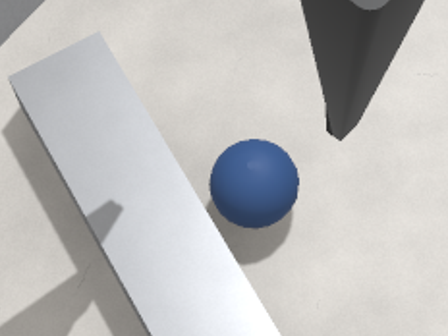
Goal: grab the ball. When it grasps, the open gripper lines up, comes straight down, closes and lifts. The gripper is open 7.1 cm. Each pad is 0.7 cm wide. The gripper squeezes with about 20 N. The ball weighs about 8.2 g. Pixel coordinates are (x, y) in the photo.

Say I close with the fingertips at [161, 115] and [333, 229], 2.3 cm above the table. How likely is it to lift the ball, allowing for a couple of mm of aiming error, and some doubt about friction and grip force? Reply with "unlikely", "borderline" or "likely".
borderline
